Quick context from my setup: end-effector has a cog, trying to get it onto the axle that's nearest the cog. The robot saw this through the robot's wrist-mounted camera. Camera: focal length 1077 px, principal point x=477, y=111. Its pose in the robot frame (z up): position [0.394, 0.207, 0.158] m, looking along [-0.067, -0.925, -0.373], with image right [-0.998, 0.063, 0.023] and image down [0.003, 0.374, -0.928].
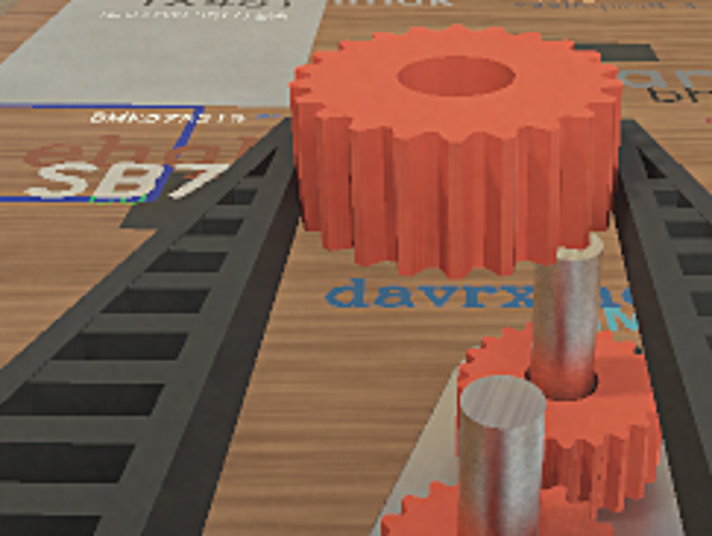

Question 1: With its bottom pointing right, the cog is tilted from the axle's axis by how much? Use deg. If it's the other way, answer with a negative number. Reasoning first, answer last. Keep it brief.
Bottom at x=456, y=197
10 mm back along its center line: x=456, y=132
If it were straight, that would be at x=458, y=132
The difference has a component of 1.4 px left
At about 7.31 px/mm, that's 1.4 / 7.31 = 0.2 mm
Its tail end leans asin(0.2 / 10) = 1° that way, so its bottom points right
=> 1
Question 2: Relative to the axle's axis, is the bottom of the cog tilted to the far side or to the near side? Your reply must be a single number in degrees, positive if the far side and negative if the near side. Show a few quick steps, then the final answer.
Bottom at x=456, y=197
10 mm back along its center line: x=456, y=132
If it were straight, that would be at x=458, y=132
The difference has a component of 0.1 px to the near side
At about 2.86 px/mm, that's 0.1 / 2.86 = 0.0 mm
Its tail end leans asin(0.0 / 10) = 0° that way
=> 0
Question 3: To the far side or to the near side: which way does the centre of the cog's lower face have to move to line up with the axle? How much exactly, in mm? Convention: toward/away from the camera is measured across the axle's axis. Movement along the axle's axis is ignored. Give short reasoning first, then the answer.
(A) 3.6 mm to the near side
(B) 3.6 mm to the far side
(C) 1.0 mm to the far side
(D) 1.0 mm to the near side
Bottom at x=456, y=197, axle at x=502, y=400
Gap along the axis ≈ 37.0 mm
Pushed straight on, it lands at x=453, y=414
Its miss has a component of 14.8 px to the near side
Scale that way ≈ 4.06 px/mm
Offset = 14.8 / 4.06 = 3.6 mm
=> B
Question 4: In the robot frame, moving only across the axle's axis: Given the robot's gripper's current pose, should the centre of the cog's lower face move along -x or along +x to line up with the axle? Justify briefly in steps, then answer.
Move right ≈ 7.6 mm, along [-1.00, 0.08, 0.00]
Move to the far side ≈ 3.7 mm, along [-0.08, -1.00, 0.00]
x: 7.6 × -1.0 + 3.7 × -0.08 = -7.9 mm
=> -x
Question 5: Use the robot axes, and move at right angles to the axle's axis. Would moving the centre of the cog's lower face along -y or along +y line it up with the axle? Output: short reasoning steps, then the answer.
Move right ≈ 7.6 mm, along [-1.00, 0.08, 0.00]
Move to the far side ≈ 3.7 mm, along [-0.08, -1.00, 0.00]
y: 7.6 × 0.08 + 3.7 × -1.0 = -3.1 mm
=> -y
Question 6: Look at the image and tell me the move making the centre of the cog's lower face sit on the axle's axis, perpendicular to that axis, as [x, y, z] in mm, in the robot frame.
[-7.9, -3.0, 0.0]
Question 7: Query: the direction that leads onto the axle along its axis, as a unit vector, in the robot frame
[0.00, 0.00, -1.00]
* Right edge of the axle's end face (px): x=545, y=402
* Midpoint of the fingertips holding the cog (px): x=459, y=140
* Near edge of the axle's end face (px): x=503, y=428
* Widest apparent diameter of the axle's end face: 86 px
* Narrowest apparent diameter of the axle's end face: 53 px
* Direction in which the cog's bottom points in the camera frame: [0.00, 0.93, 0.38]
